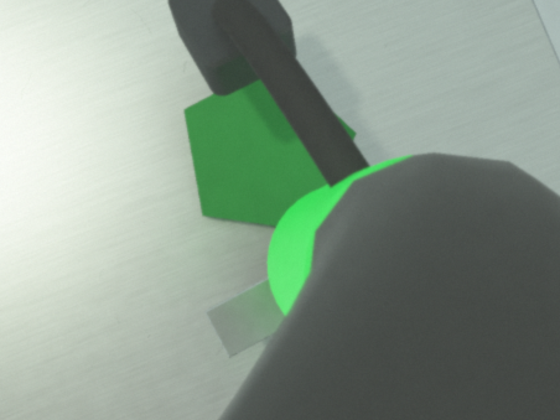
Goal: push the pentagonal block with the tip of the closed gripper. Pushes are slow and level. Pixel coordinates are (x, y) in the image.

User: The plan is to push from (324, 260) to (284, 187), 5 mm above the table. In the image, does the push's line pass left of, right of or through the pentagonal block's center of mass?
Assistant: Through it

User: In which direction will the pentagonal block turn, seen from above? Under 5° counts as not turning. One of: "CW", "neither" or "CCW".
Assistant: neither
